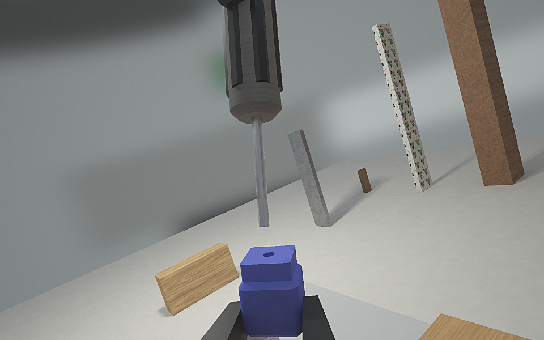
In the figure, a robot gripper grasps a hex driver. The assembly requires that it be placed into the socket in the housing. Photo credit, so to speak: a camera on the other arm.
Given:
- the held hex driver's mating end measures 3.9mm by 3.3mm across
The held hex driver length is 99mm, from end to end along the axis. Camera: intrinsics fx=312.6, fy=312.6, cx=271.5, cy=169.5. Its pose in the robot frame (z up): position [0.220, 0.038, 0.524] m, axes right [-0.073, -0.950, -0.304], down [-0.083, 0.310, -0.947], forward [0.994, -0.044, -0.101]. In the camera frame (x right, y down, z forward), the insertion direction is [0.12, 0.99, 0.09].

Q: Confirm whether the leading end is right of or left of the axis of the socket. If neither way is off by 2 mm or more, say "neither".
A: neither
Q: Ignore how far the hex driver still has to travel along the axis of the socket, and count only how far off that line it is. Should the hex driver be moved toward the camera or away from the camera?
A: toward the camera
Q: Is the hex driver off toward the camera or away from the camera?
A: away from the camera
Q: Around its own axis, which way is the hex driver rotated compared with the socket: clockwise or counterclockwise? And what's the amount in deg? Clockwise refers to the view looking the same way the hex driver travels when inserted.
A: Can't tell exactly from this view: probably between 37.0 degrees clockwise and 5.0 degrees counterclockwise. A closer look or another angle would help.
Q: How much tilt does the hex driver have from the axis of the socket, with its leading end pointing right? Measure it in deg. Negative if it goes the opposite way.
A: -3.0
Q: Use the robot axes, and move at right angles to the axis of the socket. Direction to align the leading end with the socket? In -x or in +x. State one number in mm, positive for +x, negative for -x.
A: -8.0
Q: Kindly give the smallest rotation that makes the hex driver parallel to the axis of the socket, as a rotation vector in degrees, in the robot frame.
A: [-3, -14, -3]
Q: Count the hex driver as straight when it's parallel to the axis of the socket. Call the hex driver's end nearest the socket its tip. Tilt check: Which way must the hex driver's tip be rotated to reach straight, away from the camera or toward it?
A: The tip must be rotated 14.7° away from the camera.
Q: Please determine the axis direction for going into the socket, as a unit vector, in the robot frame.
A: [0.00, 0.19, -0.98]
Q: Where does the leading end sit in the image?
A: (264, 226)
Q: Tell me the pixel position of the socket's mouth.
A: (268, 254)
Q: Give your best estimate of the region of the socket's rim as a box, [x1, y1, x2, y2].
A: [262, 252, 275, 256]
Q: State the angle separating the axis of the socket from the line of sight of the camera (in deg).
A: 69.9
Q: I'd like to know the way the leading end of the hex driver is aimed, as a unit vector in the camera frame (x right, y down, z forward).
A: [0.08, 0.98, -0.17]
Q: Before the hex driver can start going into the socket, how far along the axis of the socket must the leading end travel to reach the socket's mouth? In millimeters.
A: 7.1 mm
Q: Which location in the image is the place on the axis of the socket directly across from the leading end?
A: (266, 233)
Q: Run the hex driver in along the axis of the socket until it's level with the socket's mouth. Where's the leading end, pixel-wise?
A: (266, 246)
